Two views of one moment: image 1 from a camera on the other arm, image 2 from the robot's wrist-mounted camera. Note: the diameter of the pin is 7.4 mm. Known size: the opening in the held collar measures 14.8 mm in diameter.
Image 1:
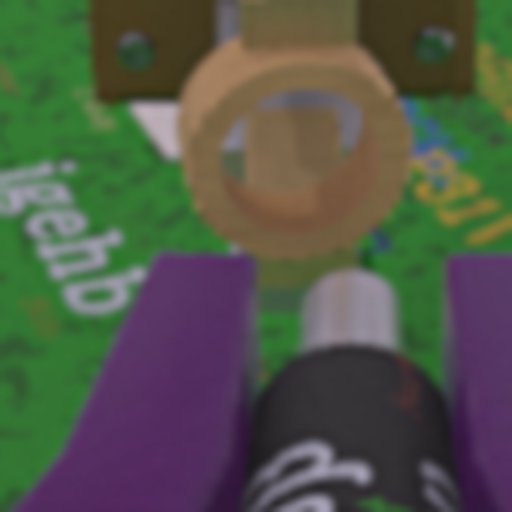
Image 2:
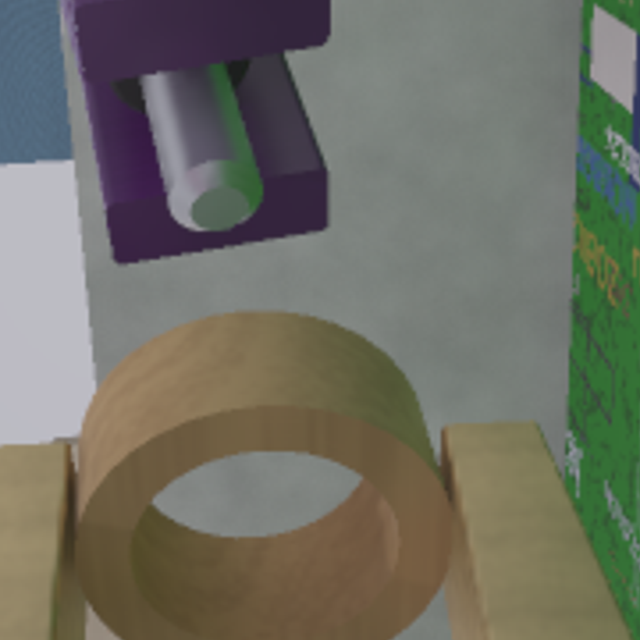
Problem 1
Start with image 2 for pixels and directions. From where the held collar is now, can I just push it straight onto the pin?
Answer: No. Swing the held collar's tail end 4° right and 13° to the far side, pivoting on its leading end. Move the held collar 5 mm to the far side. Then push it straight on.

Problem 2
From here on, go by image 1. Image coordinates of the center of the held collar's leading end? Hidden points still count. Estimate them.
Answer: [301, 162]

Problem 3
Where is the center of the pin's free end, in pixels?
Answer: [351, 306]

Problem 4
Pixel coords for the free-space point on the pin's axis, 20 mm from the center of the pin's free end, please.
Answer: [351, 212]

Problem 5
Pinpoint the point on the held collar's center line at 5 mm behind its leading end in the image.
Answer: [291, 140]

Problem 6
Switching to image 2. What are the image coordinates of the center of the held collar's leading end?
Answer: [250, 448]

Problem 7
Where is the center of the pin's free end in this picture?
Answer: [219, 209]

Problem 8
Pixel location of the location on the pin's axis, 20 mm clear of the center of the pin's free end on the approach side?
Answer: [274, 411]

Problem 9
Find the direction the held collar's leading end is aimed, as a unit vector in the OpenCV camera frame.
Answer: [-0.02, -0.53, 0.85]

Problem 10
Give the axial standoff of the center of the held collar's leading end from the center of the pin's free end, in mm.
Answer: 26

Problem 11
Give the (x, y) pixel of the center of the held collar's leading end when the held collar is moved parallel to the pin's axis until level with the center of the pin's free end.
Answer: [181, 171]

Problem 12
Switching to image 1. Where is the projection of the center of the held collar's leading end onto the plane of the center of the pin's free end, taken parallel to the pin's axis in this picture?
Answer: [292, 275]
